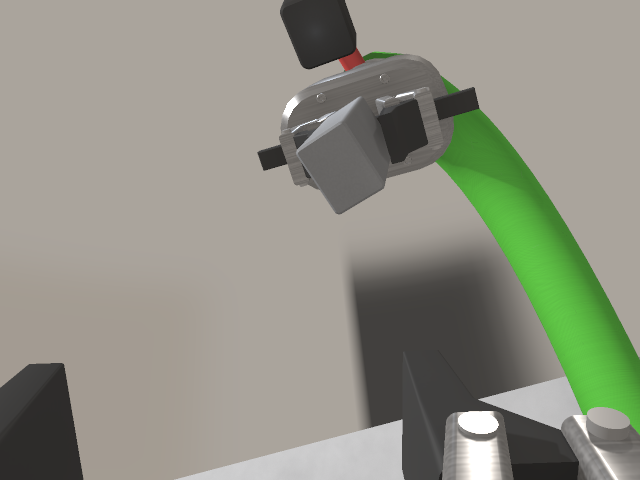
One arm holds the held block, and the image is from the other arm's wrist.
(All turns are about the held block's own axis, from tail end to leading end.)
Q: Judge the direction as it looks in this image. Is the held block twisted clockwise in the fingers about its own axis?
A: No
